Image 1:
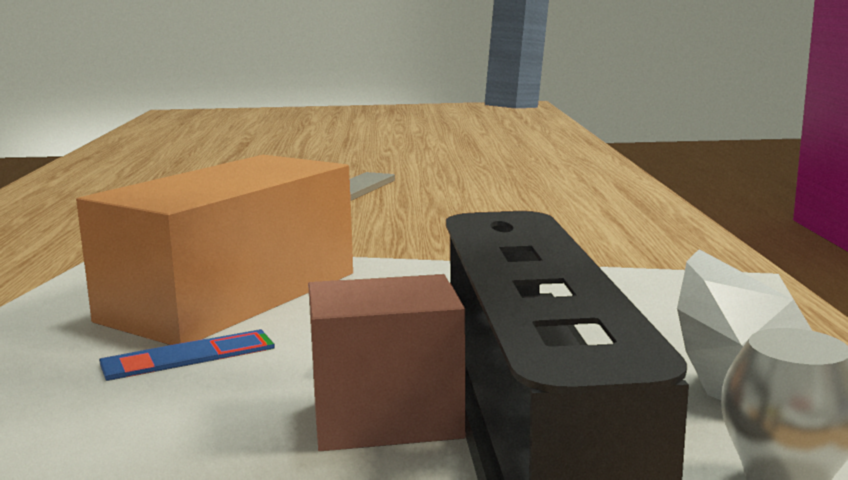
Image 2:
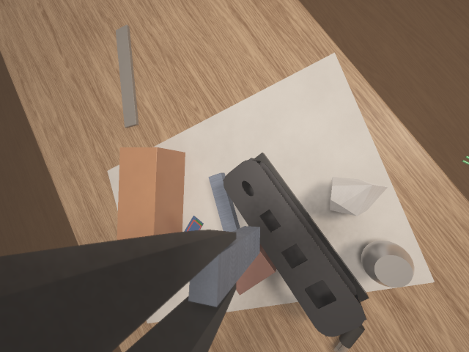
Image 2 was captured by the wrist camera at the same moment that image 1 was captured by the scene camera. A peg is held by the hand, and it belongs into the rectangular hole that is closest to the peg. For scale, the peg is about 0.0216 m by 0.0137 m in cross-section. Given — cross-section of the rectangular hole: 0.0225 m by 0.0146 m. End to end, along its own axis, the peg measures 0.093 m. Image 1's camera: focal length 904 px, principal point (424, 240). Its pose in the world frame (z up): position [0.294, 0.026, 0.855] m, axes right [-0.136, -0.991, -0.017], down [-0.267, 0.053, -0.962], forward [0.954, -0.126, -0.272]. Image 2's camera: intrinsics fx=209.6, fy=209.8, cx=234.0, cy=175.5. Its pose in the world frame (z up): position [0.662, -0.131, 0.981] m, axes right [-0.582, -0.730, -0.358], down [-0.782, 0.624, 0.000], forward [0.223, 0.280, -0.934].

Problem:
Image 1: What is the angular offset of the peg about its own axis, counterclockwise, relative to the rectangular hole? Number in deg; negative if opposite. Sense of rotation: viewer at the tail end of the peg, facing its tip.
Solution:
-36

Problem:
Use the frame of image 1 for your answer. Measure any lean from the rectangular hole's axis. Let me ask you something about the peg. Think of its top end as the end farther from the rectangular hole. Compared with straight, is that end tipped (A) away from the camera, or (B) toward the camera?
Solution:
A

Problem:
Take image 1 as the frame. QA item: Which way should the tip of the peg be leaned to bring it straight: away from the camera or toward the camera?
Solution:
The tip should be leaned 4° away from the camera.

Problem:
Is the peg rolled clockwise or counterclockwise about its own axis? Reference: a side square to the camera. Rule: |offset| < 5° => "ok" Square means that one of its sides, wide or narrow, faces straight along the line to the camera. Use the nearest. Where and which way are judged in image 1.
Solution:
Clockwise

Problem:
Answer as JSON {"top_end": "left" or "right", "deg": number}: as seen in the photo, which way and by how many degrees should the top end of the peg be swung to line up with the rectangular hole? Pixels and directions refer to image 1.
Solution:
{"top_end": "left", "deg": 5}

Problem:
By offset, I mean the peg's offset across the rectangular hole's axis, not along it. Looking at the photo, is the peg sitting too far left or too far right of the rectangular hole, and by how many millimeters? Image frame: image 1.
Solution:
Too far left, 4.2 mm

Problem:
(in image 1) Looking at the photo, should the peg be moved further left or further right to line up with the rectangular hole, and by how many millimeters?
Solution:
Further right, 4.2 mm

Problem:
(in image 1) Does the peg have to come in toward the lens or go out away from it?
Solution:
out

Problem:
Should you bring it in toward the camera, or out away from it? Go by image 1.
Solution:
Out away from it

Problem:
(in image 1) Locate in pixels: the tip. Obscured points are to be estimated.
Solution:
(511, 106)

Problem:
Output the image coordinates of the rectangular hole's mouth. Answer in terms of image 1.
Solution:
(520, 253)

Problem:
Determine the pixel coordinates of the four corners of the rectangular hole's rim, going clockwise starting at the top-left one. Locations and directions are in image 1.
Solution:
(498, 246), (531, 245), (543, 260), (508, 262)

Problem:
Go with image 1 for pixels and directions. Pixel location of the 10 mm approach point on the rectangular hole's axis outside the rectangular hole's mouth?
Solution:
(520, 230)

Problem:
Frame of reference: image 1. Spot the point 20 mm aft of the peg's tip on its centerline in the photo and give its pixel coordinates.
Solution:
(516, 55)

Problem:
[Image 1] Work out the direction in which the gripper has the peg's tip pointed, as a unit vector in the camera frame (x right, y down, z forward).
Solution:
[-0.08, 0.97, 0.21]

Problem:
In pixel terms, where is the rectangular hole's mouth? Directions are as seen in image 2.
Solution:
(269, 220)

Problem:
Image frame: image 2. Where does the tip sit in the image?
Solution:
(252, 239)

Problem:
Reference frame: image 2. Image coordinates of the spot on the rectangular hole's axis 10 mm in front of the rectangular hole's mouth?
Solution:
(268, 222)

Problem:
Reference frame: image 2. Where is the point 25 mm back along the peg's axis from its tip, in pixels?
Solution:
(244, 245)

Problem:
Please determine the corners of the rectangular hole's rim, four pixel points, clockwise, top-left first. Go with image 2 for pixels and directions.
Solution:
(259, 215), (269, 209), (281, 226), (270, 232)

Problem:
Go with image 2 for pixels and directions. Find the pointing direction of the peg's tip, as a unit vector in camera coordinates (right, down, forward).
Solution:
[0.31, 0.10, 0.95]

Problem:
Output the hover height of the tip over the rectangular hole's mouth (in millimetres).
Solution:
62.3

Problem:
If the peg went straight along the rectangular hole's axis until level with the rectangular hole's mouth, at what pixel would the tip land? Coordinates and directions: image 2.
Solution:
(267, 223)

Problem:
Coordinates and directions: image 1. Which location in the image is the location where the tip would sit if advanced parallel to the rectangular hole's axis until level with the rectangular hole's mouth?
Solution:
(510, 254)

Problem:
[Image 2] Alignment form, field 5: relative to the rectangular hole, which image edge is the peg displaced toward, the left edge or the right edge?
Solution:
Left edge

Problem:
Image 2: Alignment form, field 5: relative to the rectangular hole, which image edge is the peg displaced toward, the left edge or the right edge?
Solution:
Left edge
